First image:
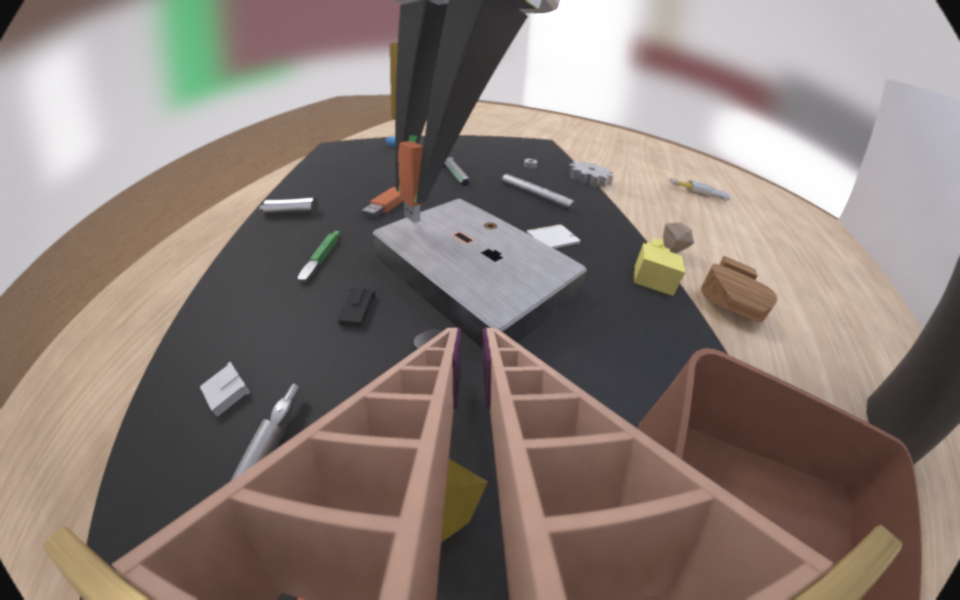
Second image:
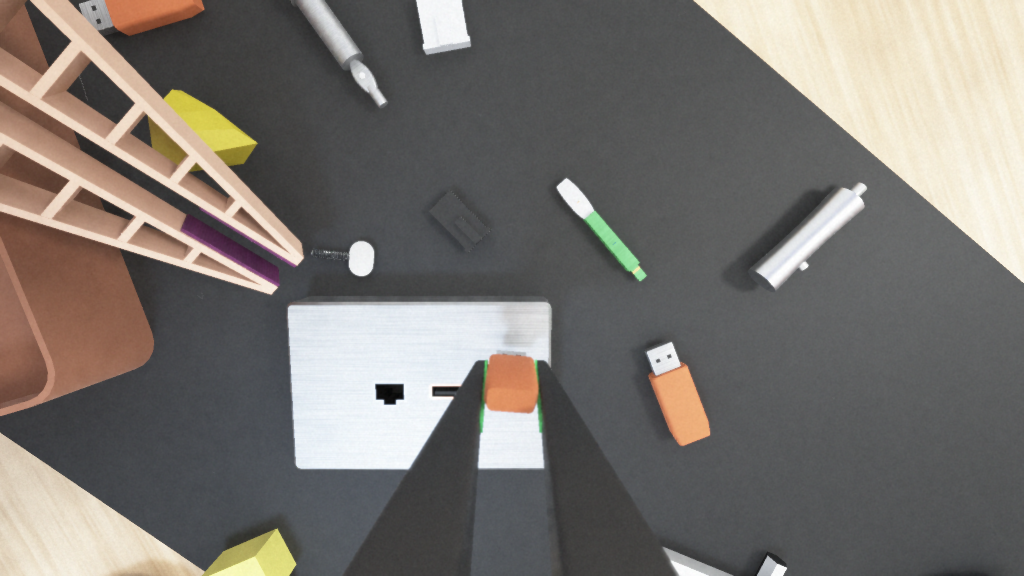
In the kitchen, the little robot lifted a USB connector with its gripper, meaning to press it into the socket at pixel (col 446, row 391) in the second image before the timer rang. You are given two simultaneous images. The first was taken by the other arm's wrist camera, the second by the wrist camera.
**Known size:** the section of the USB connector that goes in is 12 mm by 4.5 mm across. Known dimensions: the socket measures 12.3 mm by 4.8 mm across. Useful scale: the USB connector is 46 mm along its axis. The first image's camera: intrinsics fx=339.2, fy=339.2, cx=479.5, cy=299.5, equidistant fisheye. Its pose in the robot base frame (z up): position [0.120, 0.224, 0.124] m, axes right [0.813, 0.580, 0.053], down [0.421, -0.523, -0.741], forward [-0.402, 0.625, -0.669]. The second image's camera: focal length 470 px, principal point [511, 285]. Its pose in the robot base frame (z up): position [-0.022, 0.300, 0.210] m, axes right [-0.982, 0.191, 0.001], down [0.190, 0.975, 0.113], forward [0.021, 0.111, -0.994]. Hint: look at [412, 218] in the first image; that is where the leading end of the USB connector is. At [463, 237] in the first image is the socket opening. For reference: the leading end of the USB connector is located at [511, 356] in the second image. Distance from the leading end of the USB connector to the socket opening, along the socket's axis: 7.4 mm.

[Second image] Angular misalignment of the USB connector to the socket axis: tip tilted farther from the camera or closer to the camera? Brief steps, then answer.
If it were straight, the USB connector would be seen about 15° from end-on
It's seen about 17° from end-on
Its tail end leans 17 - 15 = 2° farther from the camera, so its tip points closer to the camera
=> closer

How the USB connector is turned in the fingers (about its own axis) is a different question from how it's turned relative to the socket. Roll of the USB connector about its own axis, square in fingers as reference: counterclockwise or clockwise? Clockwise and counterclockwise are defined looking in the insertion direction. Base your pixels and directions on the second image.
clockwise

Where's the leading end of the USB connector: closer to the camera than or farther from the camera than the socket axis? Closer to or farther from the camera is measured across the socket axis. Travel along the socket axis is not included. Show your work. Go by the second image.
The second image: tip at [511, 356], socket at [446, 391]
The first image: tip at [412, 218], socket at [463, 237]
Let g be the gap along the axis, d the offset away from the second image's camera, and s the offset to the right in the second image
s ≈ 22.7 mm
In the second image it looks -21.9 mm out along the axis: 0.35 g + 0.92 d - 0.15 s = -21.9
In the first image it looks 10.9 mm out along the axis: 0.85 g + 0.25 d + 0.46 s = 10.9
Solving: g = 7.3 mm, d = -22.9 mm
=> closer
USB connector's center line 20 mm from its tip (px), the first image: [411, 188]
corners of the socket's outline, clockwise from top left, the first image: [453, 234], [459, 232], [473, 240], [467, 243]
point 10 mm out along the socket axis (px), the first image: [463, 222]
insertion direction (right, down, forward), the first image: [-0.05, 0.74, 0.67]
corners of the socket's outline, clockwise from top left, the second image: [431, 386], [460, 386], [460, 397], [431, 397]
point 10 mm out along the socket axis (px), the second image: [442, 400]
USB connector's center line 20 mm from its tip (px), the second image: [511, 372]
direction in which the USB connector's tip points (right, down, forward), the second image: [0.00, -0.14, 0.99]
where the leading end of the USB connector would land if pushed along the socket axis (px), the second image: [511, 351]
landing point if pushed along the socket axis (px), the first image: [413, 229]
